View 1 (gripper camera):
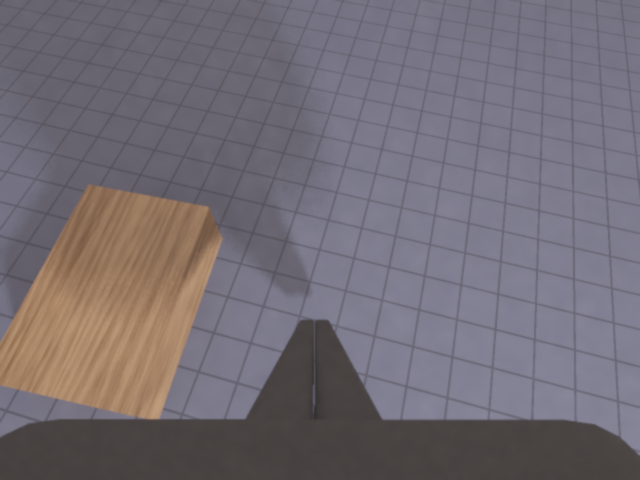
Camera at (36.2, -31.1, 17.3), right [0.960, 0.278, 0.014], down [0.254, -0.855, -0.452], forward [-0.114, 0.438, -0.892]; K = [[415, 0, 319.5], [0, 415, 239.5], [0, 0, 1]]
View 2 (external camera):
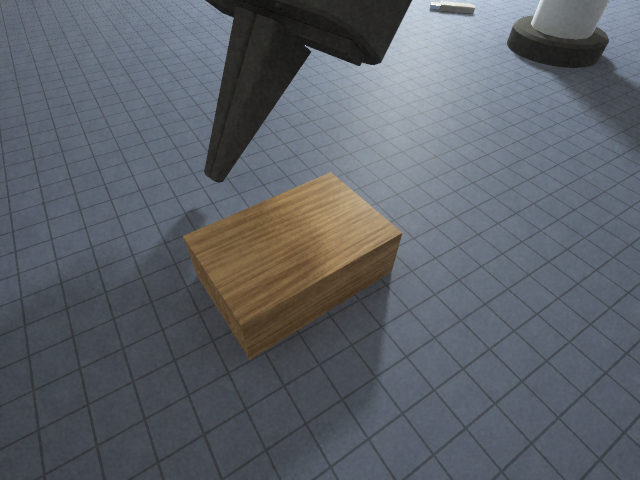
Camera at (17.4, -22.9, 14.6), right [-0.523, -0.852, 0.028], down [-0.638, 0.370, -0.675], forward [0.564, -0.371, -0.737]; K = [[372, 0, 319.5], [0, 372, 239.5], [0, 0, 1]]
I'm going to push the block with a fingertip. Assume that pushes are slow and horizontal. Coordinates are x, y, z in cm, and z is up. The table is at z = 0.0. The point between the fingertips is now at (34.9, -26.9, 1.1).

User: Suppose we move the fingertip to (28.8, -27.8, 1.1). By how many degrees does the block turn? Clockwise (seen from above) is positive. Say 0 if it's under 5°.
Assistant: 0

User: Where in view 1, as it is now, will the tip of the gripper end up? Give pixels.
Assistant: (162, 304)

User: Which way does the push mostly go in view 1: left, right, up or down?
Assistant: left

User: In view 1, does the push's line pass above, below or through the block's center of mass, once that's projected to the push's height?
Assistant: Through it

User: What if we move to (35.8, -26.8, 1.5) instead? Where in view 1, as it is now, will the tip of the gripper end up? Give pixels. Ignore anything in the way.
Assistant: (336, 325)
